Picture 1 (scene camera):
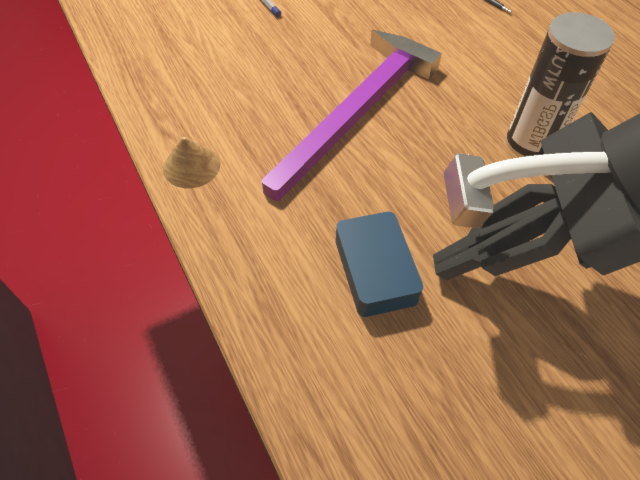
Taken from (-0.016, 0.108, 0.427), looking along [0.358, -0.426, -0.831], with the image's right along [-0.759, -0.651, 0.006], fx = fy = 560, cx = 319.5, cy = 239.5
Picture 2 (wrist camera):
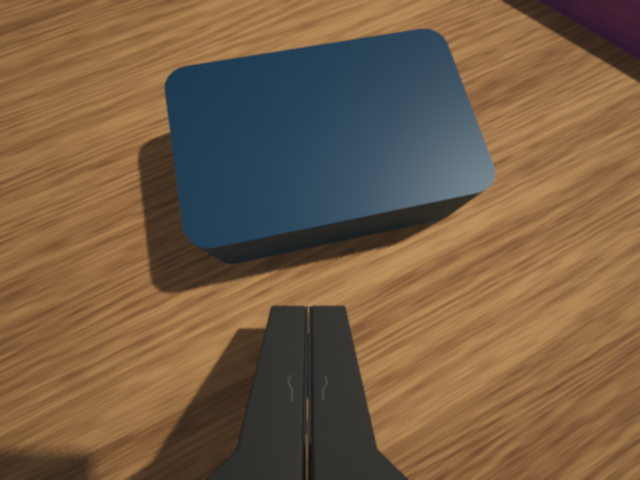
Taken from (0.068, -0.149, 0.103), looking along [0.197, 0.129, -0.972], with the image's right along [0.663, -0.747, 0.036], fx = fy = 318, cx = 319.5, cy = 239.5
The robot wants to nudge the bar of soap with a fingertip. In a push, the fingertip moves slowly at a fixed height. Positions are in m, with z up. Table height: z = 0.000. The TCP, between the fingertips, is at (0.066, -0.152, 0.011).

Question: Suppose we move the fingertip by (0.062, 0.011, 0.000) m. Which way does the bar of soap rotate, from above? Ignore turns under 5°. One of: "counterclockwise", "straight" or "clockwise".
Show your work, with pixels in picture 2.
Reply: The push goes from (308, 327) to (410, 154).
In picture 2, it goes mostly up.
The center of mass is at (325, 149).
The push's line passes right of the center of mass.
Pushing up, right of the center of mass, turns it counterclockwise.
Answer: counterclockwise

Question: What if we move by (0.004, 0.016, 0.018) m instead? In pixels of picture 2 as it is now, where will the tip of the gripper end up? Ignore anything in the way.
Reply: (270, 269)

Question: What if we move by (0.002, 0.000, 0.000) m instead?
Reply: (313, 321)
